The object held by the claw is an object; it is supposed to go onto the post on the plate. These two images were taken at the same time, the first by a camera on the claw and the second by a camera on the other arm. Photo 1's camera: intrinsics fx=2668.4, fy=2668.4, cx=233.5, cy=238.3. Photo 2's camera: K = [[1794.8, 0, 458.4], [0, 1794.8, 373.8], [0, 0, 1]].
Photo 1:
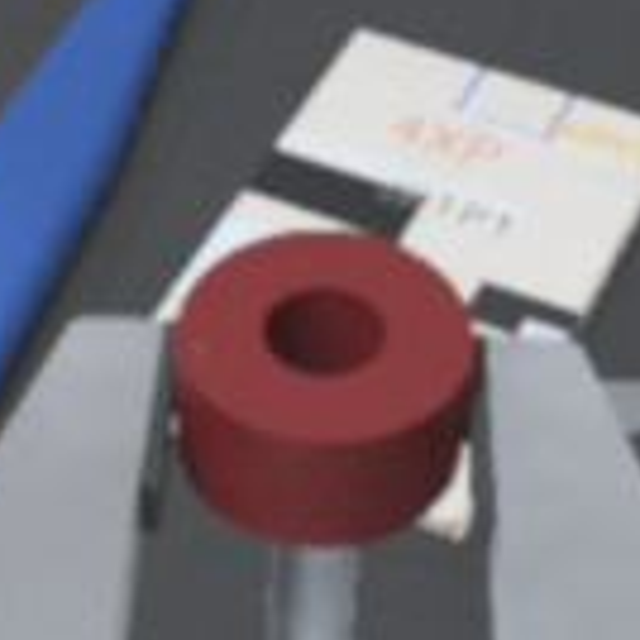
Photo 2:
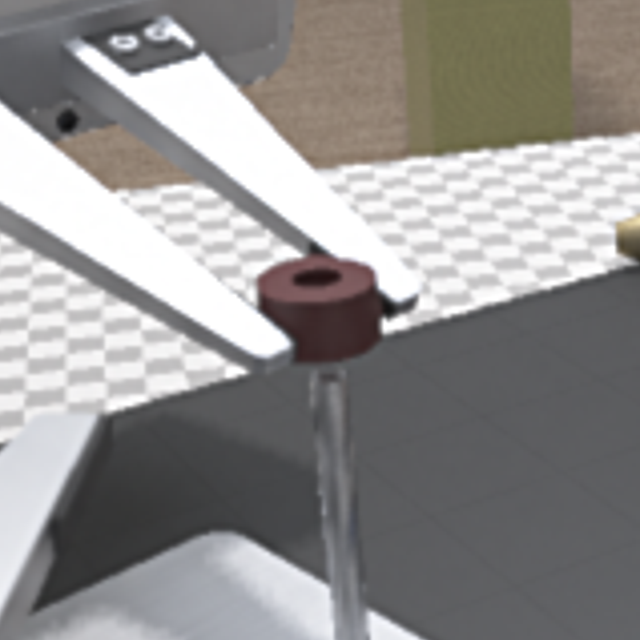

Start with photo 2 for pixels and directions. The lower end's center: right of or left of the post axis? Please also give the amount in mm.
1 mm left

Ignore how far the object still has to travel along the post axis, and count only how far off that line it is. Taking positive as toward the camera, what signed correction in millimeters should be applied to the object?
+1 mm

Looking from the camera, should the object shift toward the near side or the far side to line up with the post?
Near side
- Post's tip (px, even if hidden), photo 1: (318, 480)
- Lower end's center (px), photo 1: (319, 439)
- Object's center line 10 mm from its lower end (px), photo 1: (324, 340)
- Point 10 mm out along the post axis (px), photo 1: (322, 384)
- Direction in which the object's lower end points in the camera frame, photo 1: [-0.01, 0.72, 0.69]
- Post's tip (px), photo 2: (328, 369)
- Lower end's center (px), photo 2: (322, 339)
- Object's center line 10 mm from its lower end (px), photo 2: (317, 283)
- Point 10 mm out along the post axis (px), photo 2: (323, 314)
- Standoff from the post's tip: 5 mm
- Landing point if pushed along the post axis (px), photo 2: (324, 368)
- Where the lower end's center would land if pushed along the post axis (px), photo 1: (317, 489)
